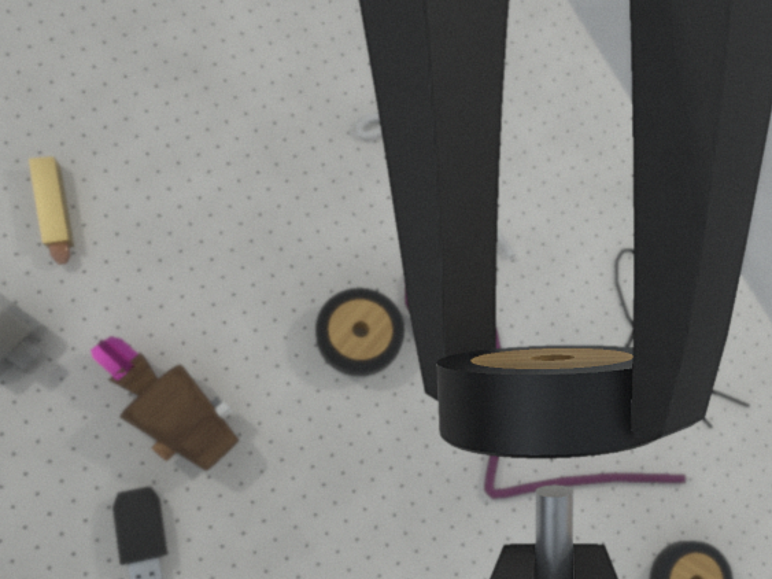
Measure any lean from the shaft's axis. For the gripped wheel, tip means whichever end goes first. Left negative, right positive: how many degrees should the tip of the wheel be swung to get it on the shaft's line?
-1.7°
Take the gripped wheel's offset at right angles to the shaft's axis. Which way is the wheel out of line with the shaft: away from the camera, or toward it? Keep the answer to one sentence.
It is out of line away from the camera.
